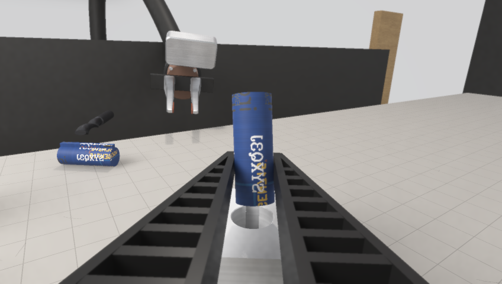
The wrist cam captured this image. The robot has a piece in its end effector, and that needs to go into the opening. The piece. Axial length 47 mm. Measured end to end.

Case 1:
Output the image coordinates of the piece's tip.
(255, 201)

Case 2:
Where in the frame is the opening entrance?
(252, 216)

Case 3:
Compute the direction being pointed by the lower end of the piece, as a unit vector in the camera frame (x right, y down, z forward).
[0.03, 1.00, 0.02]

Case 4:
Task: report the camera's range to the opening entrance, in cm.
14.1 cm

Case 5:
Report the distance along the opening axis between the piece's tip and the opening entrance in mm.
10.3 mm

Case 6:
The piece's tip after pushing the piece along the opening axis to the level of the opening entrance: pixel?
(254, 221)

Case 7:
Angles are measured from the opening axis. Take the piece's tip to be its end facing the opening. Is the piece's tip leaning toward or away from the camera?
It's leaning toward the camera.

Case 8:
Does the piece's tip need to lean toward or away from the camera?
It needs to lean away from the camera.

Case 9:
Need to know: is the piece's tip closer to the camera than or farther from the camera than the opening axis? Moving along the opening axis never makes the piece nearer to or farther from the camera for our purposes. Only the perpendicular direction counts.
Closer

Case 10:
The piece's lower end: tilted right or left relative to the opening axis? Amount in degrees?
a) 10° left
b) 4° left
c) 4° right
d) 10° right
c

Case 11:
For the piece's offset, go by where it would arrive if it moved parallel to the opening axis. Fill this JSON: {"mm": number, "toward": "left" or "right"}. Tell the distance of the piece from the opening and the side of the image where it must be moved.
{"mm": 1.0, "toward": "left"}

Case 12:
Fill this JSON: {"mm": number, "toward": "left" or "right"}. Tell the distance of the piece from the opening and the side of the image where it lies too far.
{"mm": 1.0, "toward": "right"}
